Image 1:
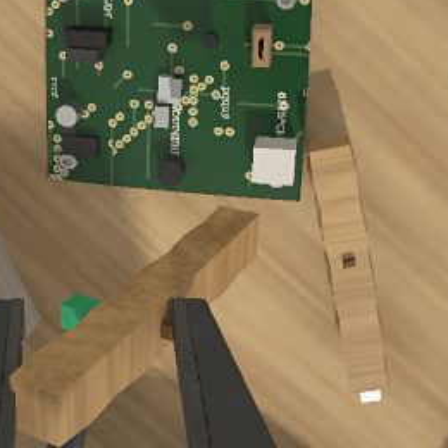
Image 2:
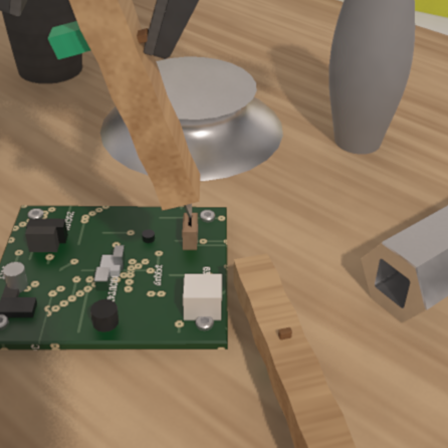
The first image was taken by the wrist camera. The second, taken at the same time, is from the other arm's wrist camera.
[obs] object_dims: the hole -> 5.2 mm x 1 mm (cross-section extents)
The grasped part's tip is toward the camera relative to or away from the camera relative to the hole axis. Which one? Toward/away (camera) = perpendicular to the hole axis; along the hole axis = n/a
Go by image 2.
Toward

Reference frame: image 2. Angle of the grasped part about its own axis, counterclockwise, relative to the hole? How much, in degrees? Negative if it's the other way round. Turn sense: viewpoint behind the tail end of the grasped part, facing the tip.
0.0

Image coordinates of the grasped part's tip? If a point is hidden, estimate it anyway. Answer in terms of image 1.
[249, 220]

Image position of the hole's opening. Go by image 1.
[260, 48]

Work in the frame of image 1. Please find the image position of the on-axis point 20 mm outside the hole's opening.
[251, 72]

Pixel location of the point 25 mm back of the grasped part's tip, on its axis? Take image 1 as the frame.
[188, 278]

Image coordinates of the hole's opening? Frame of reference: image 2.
[190, 221]

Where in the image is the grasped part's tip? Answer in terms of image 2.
[190, 211]

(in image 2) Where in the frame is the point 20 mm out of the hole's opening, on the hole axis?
[188, 158]

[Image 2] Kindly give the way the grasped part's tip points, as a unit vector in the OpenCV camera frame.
[0.25, 0.74, 0.62]

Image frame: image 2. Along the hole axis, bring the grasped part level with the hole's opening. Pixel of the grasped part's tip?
[192, 294]

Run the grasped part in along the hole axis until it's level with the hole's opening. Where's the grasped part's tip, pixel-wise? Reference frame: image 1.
[261, 173]

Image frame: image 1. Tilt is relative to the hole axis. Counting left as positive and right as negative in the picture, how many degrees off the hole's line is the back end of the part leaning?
16.3°

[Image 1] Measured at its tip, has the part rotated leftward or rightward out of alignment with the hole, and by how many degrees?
Rightward, 16.3°
